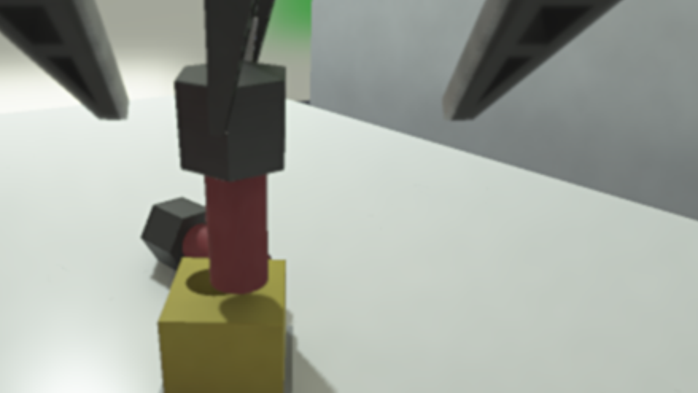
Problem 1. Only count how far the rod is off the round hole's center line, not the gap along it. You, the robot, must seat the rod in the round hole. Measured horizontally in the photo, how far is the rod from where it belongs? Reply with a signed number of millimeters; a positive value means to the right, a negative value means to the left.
+10 mm
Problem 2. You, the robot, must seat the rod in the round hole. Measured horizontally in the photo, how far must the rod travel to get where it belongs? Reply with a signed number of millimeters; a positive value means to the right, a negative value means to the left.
-10 mm
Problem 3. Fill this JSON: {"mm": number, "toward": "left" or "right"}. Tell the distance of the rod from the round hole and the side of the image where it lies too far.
{"mm": 10, "toward": "right"}
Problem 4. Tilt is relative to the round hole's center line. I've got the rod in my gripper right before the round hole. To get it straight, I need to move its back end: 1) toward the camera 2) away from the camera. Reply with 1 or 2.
2
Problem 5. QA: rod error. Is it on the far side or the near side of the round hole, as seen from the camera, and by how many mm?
Near side, 15 mm
